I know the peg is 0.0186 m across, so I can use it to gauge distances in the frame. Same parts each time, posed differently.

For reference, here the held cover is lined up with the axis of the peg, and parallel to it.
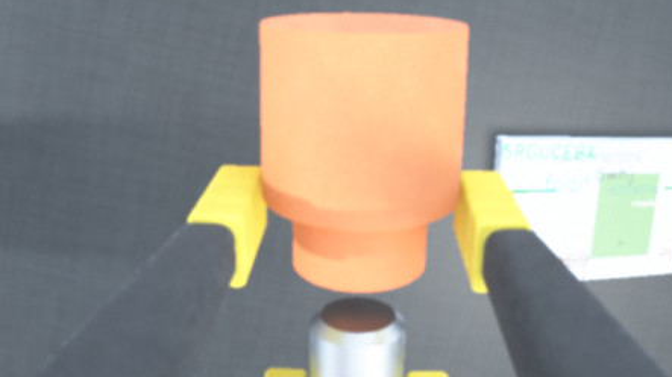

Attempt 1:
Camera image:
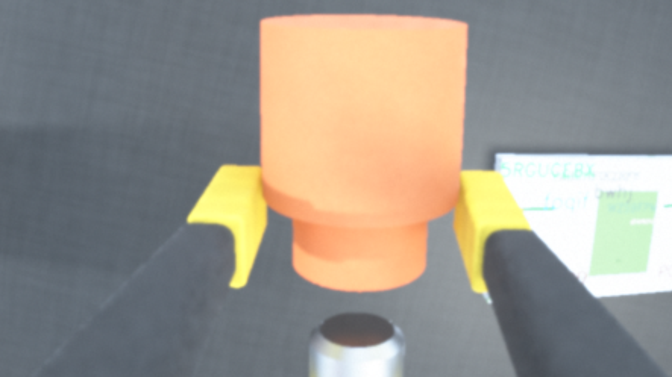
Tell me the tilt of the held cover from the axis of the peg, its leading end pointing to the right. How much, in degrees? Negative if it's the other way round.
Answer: 0
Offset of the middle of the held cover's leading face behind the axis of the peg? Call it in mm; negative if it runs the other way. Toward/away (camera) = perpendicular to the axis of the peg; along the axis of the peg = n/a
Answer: 0.0
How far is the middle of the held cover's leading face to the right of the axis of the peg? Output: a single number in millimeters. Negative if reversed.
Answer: 0.1
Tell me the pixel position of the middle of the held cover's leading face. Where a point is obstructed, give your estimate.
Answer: (359, 263)
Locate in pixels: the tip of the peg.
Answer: (357, 329)
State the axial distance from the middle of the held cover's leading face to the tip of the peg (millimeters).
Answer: 14.1 mm

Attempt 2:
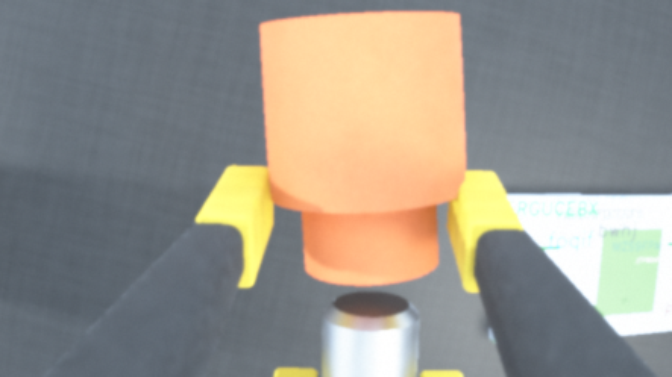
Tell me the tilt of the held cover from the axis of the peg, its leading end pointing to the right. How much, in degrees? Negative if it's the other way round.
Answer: 4
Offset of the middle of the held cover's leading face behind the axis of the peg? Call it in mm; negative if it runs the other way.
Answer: -2.3
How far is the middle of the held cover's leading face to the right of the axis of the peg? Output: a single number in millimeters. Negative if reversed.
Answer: -0.1
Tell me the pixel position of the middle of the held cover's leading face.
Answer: (372, 264)
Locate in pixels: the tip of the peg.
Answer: (371, 303)
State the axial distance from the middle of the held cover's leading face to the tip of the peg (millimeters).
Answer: 8.5 mm

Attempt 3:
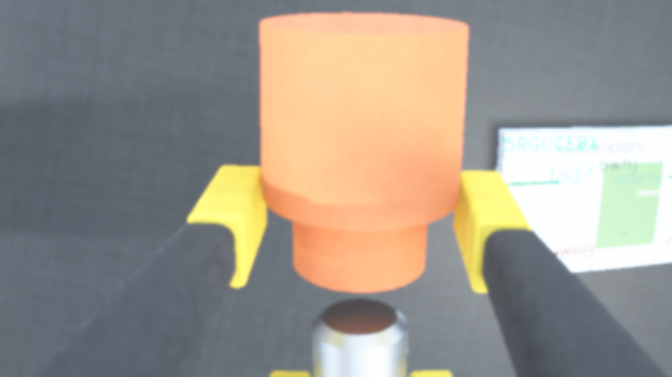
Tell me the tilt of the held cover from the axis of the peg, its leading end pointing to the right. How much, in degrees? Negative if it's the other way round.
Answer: -2
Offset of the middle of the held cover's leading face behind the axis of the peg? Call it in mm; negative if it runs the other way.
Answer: -0.1
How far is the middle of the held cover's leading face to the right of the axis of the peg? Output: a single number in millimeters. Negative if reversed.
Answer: 0.0
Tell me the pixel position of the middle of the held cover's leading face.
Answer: (359, 262)
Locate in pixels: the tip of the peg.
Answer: (359, 316)
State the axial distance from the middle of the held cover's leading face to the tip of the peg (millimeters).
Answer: 11.6 mm
